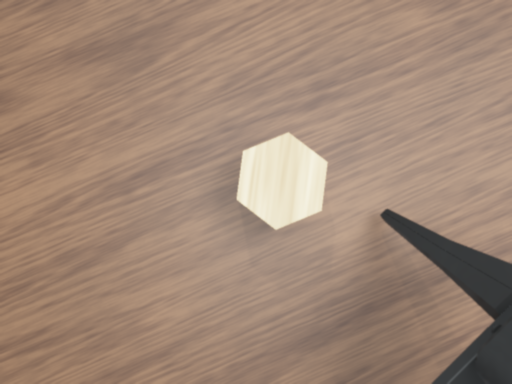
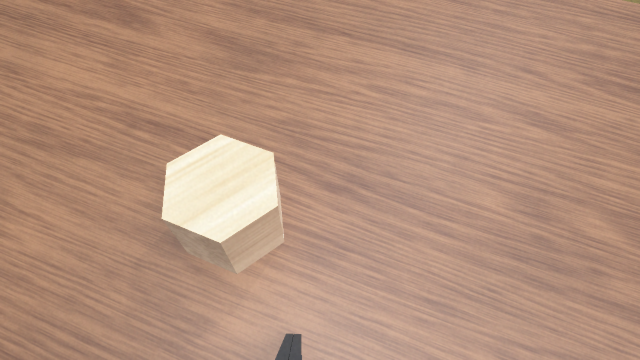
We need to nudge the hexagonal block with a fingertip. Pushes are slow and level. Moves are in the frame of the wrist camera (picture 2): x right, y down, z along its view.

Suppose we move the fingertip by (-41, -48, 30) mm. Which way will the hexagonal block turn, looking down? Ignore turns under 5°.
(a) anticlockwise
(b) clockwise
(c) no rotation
b
